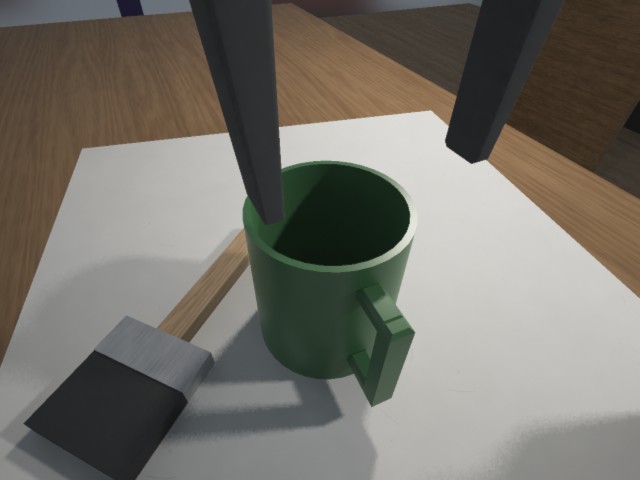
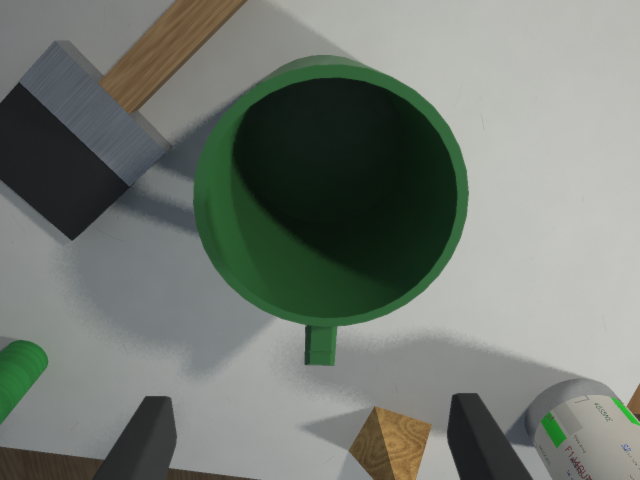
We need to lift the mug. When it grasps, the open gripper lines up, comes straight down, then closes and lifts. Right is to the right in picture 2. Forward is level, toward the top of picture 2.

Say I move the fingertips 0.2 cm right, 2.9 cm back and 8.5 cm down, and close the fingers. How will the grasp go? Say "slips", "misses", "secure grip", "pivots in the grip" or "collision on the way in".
secure grip

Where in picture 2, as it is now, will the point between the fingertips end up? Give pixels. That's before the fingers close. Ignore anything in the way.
(316, 327)

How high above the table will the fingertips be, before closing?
5.6 cm

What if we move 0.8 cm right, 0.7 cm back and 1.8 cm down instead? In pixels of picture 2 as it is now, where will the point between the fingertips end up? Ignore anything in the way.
(337, 391)

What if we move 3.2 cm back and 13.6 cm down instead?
(312, 281)

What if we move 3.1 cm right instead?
(429, 414)

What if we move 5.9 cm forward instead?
(310, 201)

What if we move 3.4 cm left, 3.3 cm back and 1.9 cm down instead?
(209, 453)

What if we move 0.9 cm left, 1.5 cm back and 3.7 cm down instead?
(285, 371)
